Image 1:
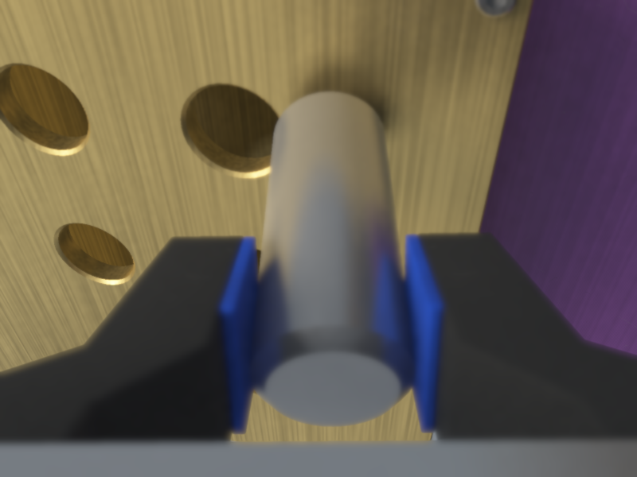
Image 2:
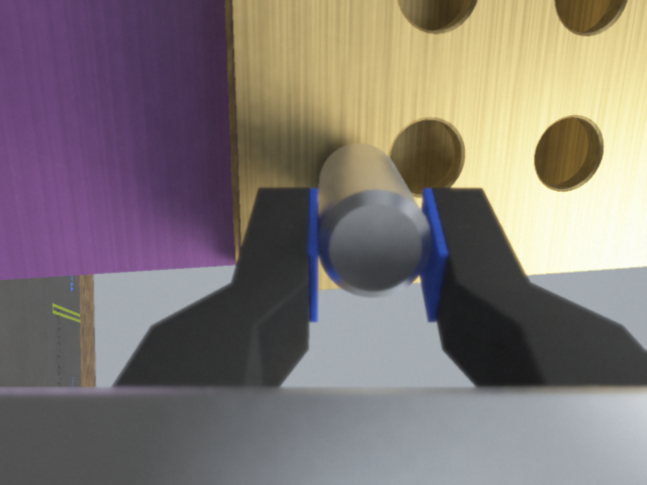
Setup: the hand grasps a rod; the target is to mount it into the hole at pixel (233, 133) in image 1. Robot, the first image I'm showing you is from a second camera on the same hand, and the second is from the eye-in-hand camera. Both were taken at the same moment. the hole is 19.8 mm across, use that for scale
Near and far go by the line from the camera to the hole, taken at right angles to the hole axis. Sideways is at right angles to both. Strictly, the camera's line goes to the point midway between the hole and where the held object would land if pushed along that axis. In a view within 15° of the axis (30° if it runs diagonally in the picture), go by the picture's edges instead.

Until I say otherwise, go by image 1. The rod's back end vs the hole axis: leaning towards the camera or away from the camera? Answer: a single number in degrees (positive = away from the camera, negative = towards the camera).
-5
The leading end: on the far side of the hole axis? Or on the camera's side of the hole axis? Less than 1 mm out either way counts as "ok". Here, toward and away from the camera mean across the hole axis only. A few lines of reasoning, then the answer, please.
Image 1: leading end at [329, 134], hole at [233, 133]
Image 2: leading end at [358, 180], hole at [427, 158]
Let g be the gap along the axis, d the offset away from image 1's camera, and s the offset to the right in image 1
s ≈ 16.0 mm
In image 1 it looks -8.4 mm out along the axis: 0.63 g + 0.77 d - 0.08 s = -8.4
In image 2 it looks 12.5 mm across the axis (down is positive): -1.0 d + 0.03 s = 12.5
Solving: g = 3.4 mm, d = -12.0 mm
Final answer: Camera's side
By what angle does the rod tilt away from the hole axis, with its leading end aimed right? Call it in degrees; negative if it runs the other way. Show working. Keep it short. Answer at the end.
Leading end at [329, 134]
50 mm back along its center line: [332, 373]
If it were straight, that would be at [246, 366]
The difference has a component of 78.5 px right
At about 8.33 px/mm, that's 78.5 / 8.33 = 9.4 mm
Its back end leans asin(9.4 / 50) = 11° that way, so its leading end points left
Final answer: -11
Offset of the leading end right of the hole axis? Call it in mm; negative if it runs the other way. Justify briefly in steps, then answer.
Leading end at [329, 134], hole at [233, 133]
Gap along the axis ≈ 3.4 mm
Pushed straight in, it lands at [332, 124]
Its miss has a component of 86.1 px right
Scale that way ≈ 5.39 px/mm
Offset = 86.1 / 5.39 = 16.0 mm
Final answer: +16.0
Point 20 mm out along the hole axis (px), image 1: [196, 198]
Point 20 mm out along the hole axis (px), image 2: [459, 174]
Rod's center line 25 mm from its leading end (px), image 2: [364, 206]
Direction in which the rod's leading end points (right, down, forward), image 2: [0.00, -0.32, 0.95]
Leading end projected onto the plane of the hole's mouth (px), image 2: [354, 177]
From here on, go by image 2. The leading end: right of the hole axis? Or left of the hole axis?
Left
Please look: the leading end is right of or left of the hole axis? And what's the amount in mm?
19.5 mm left
